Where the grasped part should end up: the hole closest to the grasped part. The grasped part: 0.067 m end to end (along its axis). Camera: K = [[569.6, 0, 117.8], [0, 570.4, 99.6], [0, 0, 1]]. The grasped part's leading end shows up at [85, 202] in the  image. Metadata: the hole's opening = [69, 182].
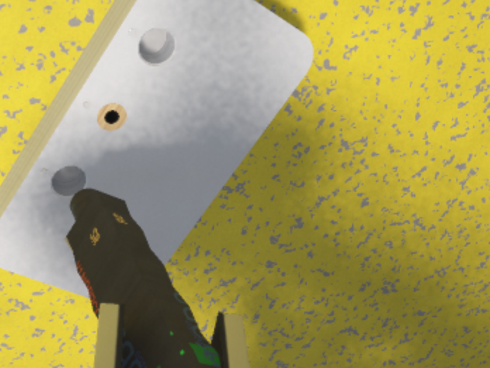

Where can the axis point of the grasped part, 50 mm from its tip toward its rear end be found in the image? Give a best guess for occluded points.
[155, 340]
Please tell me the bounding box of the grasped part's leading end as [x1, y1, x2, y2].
[70, 188, 101, 215]
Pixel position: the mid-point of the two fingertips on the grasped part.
[166, 338]
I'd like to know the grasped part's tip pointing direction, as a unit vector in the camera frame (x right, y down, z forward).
[-0.32, -0.39, 0.86]
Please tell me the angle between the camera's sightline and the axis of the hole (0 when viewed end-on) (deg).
33°
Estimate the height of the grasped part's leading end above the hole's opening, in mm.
11.2 mm
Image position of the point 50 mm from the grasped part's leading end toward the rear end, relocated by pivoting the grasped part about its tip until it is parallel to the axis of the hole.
[126, 346]
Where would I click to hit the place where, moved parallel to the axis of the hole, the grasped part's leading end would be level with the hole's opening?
[79, 180]
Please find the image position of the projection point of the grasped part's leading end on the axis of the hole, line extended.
[74, 204]
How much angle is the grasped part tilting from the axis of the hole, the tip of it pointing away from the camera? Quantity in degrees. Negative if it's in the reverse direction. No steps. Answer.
-1
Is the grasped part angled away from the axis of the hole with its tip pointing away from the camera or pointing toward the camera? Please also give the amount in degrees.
Toward, 1°
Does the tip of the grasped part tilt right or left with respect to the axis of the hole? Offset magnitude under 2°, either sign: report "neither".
Left
